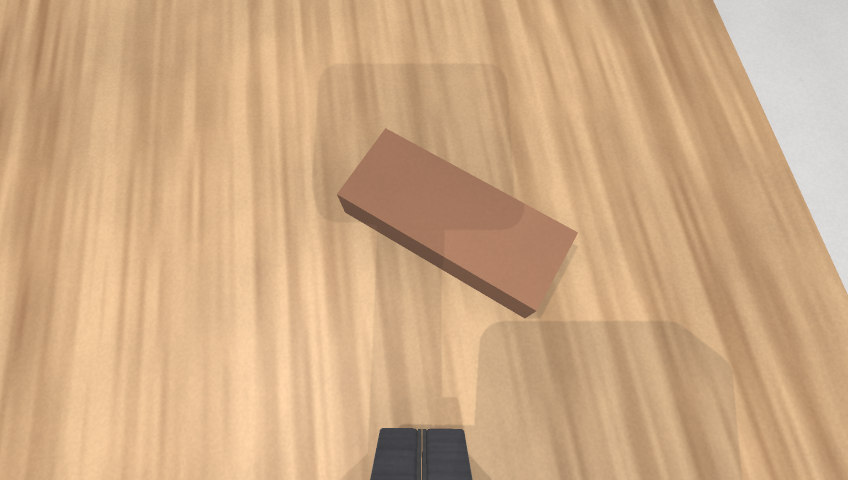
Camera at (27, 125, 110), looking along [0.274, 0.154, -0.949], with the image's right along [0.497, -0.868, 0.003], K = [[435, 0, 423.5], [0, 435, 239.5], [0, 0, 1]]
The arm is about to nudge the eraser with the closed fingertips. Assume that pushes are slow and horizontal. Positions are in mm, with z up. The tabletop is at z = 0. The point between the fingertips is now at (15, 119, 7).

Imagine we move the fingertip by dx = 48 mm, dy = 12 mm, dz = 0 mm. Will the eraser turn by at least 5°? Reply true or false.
true

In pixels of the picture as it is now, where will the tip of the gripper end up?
(474, 238)

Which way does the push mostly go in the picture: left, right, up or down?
up
